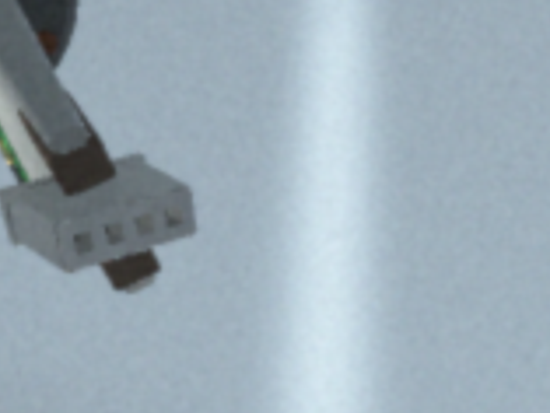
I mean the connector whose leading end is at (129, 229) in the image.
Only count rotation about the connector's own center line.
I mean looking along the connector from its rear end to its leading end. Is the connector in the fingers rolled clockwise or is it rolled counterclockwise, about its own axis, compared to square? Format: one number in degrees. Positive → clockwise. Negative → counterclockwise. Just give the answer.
-17
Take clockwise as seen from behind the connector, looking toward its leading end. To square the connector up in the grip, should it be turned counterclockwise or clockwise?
Clockwise
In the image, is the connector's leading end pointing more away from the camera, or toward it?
Toward
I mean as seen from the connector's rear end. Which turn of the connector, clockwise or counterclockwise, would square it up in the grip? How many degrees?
Clockwise, 17°
